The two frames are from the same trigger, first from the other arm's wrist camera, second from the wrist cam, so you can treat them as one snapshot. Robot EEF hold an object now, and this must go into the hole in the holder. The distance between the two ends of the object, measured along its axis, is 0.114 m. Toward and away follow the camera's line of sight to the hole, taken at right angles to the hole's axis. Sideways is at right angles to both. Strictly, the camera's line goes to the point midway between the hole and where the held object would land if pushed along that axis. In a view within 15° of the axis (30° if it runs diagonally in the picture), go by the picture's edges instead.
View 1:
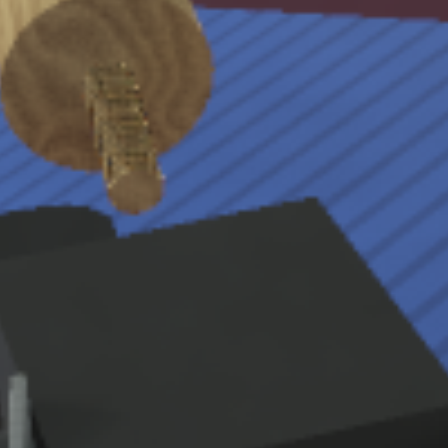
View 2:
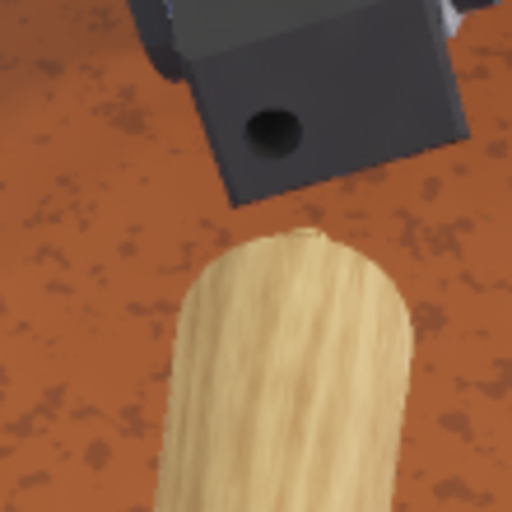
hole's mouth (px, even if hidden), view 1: [237, 343]
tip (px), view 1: [136, 192]
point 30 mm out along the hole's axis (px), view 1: [155, 201]
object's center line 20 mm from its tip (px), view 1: [107, 84]
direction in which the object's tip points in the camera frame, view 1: [0.15, 0.61, -0.78]
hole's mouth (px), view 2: [272, 134]
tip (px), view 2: [305, 251]
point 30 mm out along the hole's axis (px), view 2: [293, 280]
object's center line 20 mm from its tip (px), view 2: [293, 340]
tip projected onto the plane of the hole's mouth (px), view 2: [284, 113]
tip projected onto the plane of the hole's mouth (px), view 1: [213, 327]
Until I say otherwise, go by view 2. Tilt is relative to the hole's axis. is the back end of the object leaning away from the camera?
no
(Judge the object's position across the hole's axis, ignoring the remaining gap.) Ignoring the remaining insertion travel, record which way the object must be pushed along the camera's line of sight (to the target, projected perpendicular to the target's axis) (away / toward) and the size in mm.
Away, 2.5 mm
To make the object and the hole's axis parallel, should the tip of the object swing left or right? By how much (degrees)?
7 degrees left
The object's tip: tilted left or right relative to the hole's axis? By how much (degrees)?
7 degrees right
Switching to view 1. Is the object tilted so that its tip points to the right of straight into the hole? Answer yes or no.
no
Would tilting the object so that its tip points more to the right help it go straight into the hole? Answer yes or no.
yes
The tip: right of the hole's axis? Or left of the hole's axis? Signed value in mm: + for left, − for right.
1.1
